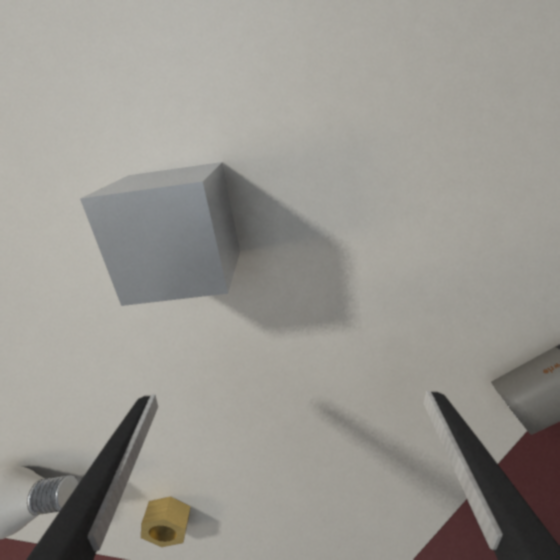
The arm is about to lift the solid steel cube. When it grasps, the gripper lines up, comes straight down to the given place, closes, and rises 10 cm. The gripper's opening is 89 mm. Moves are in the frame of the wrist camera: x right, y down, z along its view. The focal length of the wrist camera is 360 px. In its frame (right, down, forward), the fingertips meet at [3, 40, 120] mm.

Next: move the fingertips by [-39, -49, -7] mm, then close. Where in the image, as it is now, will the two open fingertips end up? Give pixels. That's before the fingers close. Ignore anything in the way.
[25, 254] and [308, 247]

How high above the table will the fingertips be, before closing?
32 mm

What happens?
It's held firmly, and lifts cleanly.

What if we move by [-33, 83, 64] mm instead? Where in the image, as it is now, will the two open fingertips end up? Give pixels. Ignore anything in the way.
[135, 519] and [308, 518]

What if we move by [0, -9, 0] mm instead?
[157, 373] and [424, 369]

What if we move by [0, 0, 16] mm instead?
[172, 385] and [406, 382]

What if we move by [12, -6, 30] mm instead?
[210, 361] and [424, 358]

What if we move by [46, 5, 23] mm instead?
[290, 395] and [517, 392]

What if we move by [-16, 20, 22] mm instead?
[136, 432] and [361, 430]

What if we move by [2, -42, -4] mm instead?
[158, 276] and [433, 271]
